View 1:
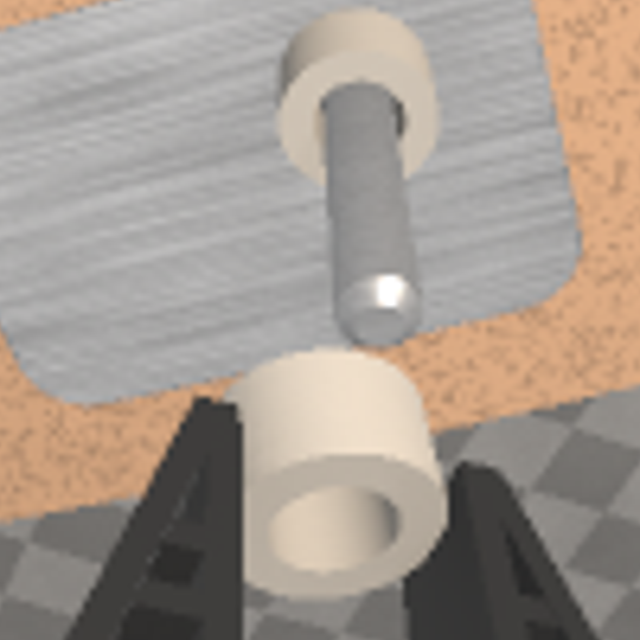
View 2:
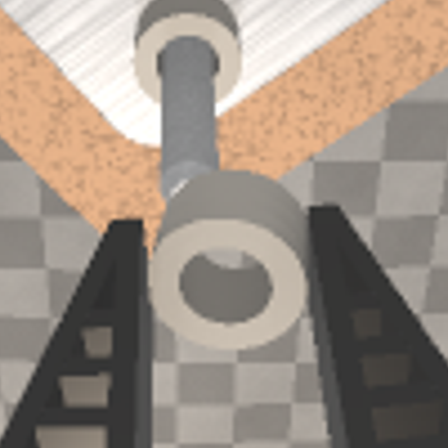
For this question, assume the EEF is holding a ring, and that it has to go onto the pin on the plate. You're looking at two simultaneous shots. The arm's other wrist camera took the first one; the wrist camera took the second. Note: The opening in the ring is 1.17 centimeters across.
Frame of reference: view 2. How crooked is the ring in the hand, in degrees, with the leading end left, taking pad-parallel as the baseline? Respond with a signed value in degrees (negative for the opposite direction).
-8.1
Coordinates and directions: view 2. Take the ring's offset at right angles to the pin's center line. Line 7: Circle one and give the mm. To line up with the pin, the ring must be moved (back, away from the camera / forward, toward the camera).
Back, away from the camera, 3 mm
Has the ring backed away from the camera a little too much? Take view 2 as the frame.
No
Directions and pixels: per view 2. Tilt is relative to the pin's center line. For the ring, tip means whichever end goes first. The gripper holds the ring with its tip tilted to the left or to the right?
The tip is tilted to the right.
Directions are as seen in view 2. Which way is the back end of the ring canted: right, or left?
It's canted left.
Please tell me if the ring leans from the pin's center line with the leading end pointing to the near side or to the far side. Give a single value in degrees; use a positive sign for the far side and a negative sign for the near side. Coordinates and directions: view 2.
4.4
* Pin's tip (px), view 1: (380, 325)
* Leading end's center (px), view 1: (315, 425)
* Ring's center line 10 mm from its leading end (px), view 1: (330, 507)
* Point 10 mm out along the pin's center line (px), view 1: (386, 388)
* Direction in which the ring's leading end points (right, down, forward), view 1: [-0.13, -0.61, 0.78]
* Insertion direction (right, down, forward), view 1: [-0.03, -0.52, 0.85]
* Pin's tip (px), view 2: (190, 195)
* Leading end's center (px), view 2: (235, 232)
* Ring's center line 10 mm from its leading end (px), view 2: (227, 274)
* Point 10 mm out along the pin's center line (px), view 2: (191, 235)
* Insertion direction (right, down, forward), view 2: [-0.04, -0.44, 0.90]
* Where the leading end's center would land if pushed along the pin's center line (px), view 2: (230, 175)
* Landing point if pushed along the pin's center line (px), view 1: (312, 333)
